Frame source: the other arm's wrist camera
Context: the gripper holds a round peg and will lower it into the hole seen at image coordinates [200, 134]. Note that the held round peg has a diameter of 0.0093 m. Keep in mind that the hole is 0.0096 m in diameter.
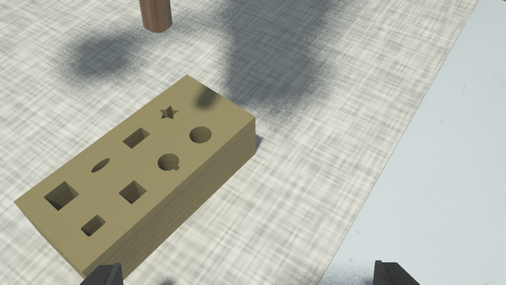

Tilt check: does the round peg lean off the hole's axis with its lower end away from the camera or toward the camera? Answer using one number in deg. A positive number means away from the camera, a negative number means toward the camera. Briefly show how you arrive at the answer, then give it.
If it were straight, the round peg would be seen about 55° from end-on
It's seen about 61° from end-on
Its tail end leans 61 - 55 = 6° away from the camera, so its lower end points toward the camera
Answer: -6
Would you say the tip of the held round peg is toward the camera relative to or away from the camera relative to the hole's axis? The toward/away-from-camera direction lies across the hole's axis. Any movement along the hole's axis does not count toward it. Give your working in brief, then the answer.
Lower end at (158, 27), hole at (200, 134)
Gap along the axis ≈ 57.2 mm
Pushed straight in, it lands at (181, 139)
Its miss has a component of 1.7 px toward the camera
Scale that way ≈ 1.79 px/mm
Offset = 1.7 / 1.79 = 0.9 mm
Answer: toward
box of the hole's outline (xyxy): [189, 126, 211, 143]
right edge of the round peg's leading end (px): (168, 26)
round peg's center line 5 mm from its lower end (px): (156, 13)
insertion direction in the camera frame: [0.01, 0.63, 0.78]
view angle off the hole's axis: 40°
